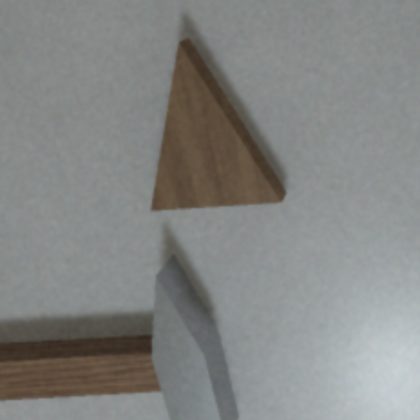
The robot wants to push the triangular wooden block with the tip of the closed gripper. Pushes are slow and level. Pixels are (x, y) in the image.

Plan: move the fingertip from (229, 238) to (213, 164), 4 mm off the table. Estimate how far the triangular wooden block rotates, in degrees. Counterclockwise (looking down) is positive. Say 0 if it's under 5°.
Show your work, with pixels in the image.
In the image, it goes mostly up.
The center of mass is at (208, 151).
The push's line passes through the center of mass.
Pushing up, through the center of mass, slides it with almost no turn.
Answer: 0
